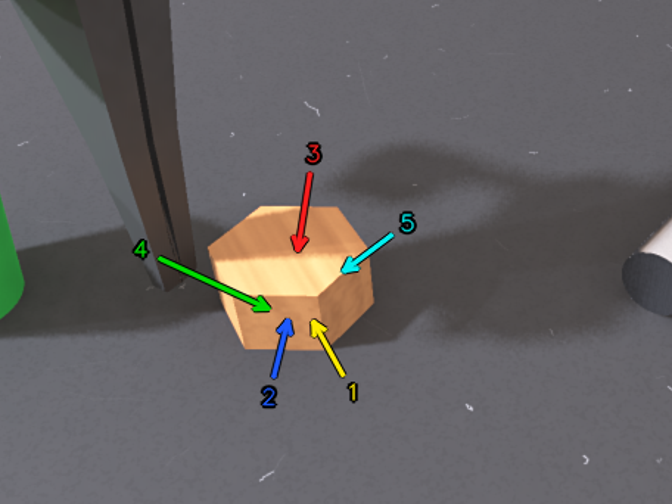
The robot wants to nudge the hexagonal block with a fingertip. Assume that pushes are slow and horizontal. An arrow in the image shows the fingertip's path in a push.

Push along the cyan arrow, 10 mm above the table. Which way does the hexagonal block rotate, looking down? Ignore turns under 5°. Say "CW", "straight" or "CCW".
CW

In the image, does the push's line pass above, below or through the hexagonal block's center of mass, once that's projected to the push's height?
Below it

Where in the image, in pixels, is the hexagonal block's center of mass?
(292, 275)

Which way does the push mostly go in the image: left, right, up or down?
left

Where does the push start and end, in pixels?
From (391, 235) to (344, 270)
